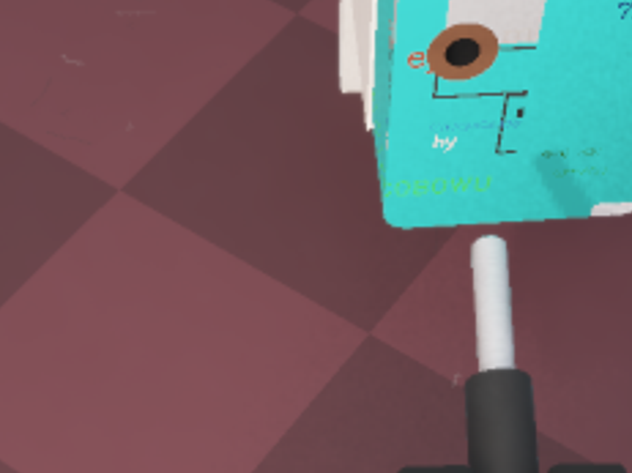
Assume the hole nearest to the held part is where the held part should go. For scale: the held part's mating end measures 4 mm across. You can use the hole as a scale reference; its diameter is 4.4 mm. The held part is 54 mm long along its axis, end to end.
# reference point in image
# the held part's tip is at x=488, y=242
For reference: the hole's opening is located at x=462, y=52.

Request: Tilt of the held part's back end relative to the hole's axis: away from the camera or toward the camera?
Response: away

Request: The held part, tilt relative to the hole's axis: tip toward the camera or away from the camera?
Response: toward

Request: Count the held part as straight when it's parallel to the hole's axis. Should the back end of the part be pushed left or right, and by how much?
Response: Right, 5°

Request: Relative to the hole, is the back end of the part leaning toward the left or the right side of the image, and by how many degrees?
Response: Toward the left side, 5 degrees

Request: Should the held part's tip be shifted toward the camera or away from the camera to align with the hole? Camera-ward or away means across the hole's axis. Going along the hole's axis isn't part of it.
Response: toward

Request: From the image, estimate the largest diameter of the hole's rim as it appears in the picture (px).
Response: 37 px

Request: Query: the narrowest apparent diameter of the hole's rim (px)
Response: 27 px

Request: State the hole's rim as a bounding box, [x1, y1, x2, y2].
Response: [444, 37, 480, 66]

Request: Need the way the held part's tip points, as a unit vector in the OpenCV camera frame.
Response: [-0.01, -0.95, 0.32]

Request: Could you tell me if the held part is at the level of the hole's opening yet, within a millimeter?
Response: no

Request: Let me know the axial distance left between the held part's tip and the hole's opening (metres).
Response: 0.0278 m

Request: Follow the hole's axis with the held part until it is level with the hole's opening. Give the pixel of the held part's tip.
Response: x=459, y=67

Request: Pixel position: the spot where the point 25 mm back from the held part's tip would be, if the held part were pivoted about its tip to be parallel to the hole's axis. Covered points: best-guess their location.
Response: x=519, y=427

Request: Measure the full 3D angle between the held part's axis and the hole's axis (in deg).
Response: 8°
